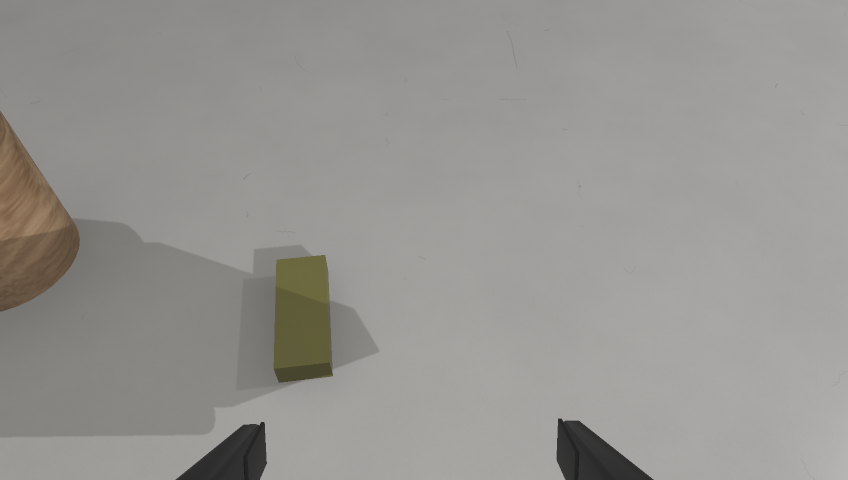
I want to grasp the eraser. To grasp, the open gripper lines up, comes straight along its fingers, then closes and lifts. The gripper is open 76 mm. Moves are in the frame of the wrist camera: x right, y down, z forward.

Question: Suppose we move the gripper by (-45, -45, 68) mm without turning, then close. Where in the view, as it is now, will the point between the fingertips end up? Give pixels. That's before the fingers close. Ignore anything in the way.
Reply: (295, 259)

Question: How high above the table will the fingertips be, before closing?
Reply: 27 mm

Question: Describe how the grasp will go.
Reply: The fingers miss it, and close on air.

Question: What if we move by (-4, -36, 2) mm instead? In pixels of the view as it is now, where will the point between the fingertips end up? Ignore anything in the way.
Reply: (396, 302)

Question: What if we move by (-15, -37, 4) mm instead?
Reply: (357, 296)
